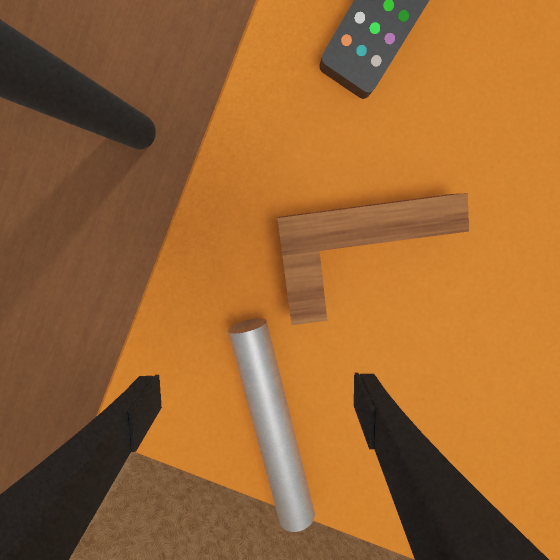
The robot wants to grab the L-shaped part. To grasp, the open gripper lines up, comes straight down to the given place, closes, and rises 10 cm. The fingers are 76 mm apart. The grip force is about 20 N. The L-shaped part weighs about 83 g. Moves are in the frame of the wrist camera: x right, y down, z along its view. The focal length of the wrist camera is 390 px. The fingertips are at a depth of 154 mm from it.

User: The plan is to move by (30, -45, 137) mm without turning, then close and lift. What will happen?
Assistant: It's held firmly, and lifts cleanly.
